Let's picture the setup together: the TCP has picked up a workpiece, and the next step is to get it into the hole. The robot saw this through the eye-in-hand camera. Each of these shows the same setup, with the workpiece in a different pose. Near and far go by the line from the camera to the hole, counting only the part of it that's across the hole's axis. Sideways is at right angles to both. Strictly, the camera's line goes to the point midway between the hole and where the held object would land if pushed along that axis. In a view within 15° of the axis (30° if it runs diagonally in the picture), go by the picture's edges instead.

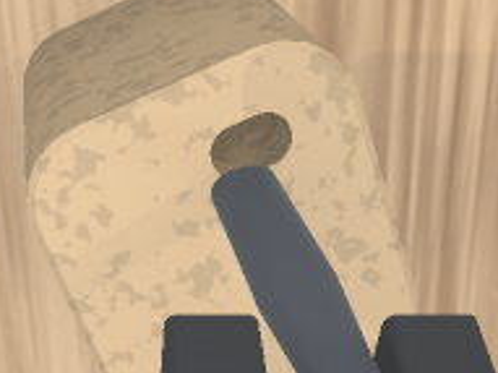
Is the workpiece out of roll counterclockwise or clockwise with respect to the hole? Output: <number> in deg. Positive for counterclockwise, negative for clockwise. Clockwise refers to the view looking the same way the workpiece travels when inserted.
-5
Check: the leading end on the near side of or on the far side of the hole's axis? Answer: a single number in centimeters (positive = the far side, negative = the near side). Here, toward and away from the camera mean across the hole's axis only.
0.3

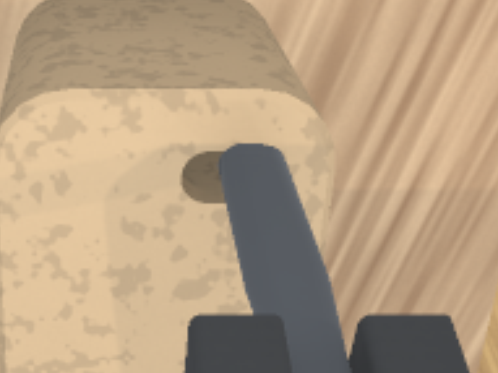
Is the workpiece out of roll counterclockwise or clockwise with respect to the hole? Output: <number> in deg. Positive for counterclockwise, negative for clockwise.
0
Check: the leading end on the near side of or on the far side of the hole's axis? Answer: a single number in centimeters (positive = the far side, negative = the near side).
-0.2

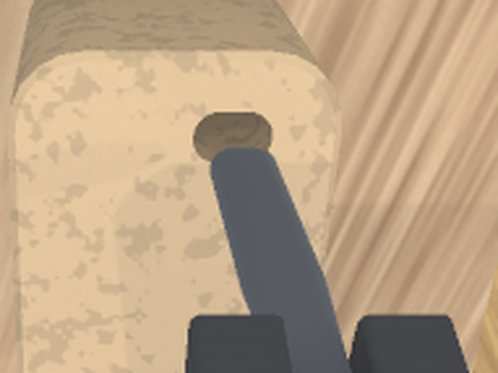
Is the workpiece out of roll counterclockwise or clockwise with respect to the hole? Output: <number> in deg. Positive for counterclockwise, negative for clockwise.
0
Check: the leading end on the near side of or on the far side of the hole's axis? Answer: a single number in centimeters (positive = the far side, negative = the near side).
0.0

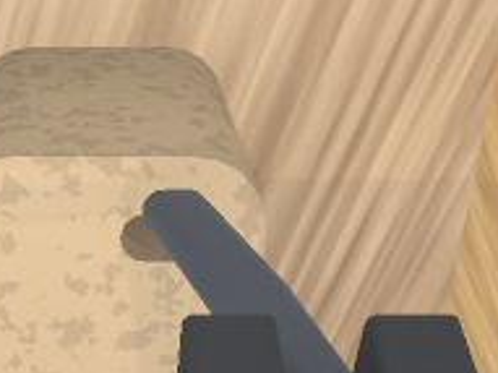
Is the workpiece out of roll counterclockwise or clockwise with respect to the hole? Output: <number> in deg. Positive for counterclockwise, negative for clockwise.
0
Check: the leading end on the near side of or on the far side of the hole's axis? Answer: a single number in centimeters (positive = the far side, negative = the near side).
-0.7

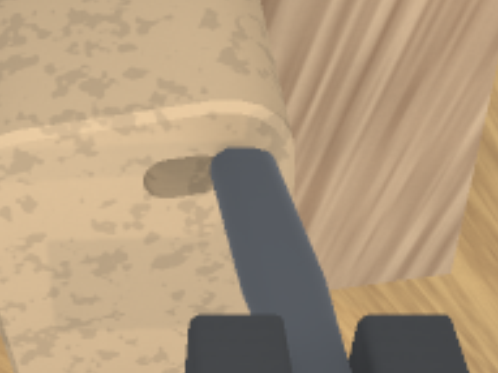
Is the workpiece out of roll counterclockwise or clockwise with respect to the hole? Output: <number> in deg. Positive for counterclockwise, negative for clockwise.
-9
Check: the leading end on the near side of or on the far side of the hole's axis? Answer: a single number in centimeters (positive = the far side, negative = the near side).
-0.2

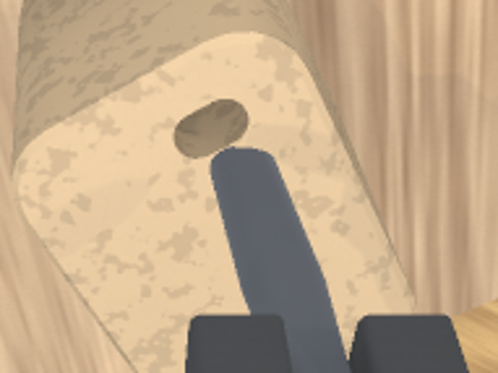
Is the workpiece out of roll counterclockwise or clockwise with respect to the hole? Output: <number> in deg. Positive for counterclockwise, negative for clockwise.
-33
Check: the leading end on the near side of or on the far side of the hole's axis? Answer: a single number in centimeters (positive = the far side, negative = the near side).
-0.1

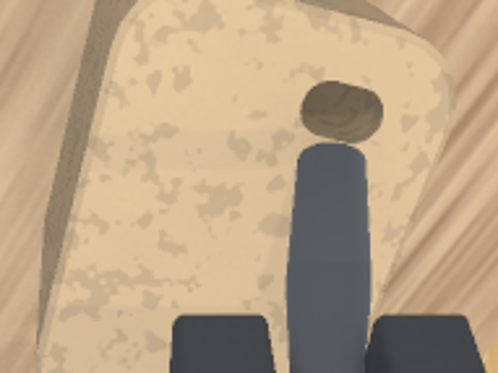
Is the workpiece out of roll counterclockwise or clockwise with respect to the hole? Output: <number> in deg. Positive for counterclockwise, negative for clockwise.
14
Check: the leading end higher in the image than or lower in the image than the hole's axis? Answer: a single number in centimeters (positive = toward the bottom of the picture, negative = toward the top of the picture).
0.5

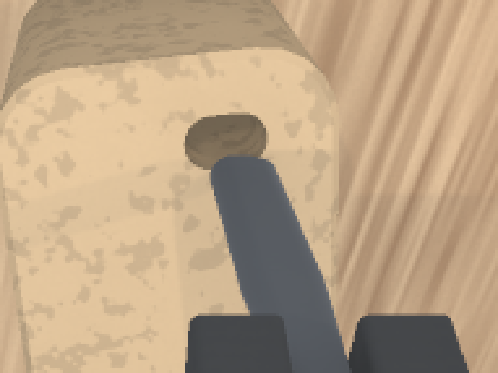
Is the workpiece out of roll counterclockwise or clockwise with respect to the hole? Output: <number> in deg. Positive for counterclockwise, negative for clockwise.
-9
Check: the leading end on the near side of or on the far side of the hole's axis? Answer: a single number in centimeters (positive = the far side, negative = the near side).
0.3
